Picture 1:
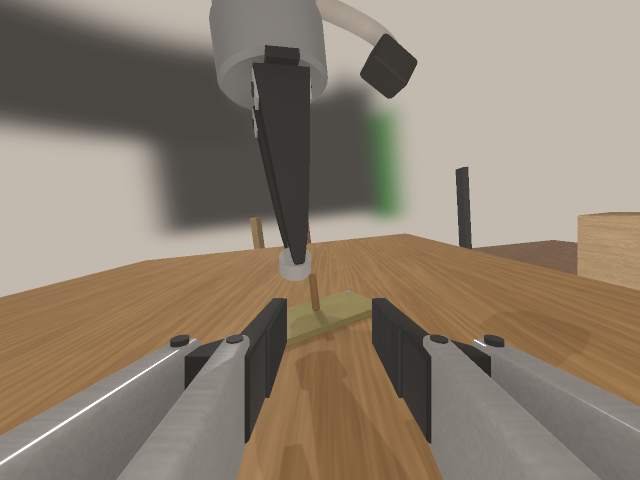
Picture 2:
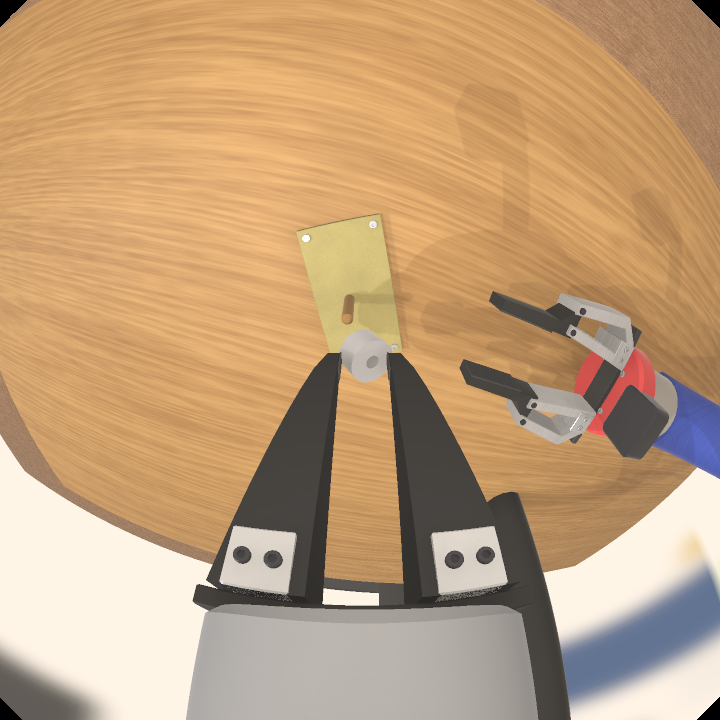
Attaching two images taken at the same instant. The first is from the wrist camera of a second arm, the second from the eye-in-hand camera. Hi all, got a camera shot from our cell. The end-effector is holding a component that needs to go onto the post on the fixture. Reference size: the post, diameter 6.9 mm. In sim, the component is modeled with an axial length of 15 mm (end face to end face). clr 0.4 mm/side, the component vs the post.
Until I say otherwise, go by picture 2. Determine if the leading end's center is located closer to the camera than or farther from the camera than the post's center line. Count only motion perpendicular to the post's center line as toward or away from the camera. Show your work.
Picture 2: leading end at [359, 349], post at [347, 320]
Picture 1: leading end at [295, 270], post at [312, 273]
Let g be the gap along the axis, d the offset away from picture 2's camera, and s the offset to the right in picture 2
s ≈ 7.8 mm
In picture 2 it looks 15.9 mm out along the axis: 0.44 g + 0.9 d - 0.05 s = 15.9
In picture 1 it looks 4.3 mm out along the axis: 0.97 g - 0.04 d - 0.25 s = 4.3
Solving: g = 7.0 mm, d = 14.7 mm
Answer: Farther

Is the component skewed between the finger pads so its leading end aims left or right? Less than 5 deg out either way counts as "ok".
Left

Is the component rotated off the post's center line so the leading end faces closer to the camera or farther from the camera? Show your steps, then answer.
Leading end at [359, 349]
10 mm back along its center line: [367, 357]
If it were straight, that would be at [358, 359]
The difference has a component of 0.8 px closer to the camera
At about 1.54 px/mm, that's 0.8 / 1.54 = 0.5 mm
Its tail end leans asin(0.5 / 10) = 3° that way, so its leading end points farther from the camera
Answer: Farther

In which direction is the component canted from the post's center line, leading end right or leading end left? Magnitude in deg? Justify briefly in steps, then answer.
Leading end at [359, 349]
10 mm back along its center line: [367, 357]
If it were straight, that would be at [358, 359]
The difference has a component of 9.0 px right
At about 1.84 px/mm, that's 9.0 / 1.84 = 4.9 mm
Its tail end leans asin(4.9 / 10) = 29° that way, so its leading end points left
Answer: 29 deg left
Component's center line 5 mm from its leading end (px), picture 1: [295, 265]
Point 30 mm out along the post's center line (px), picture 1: [308, 239]
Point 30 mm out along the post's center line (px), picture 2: [344, 347]
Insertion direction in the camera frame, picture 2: [0.01, -0.56, 0.83]
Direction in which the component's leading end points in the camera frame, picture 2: [-0.48, -0.47, 0.74]
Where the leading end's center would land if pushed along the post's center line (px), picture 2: [359, 343]
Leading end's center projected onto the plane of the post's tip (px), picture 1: [296, 278]
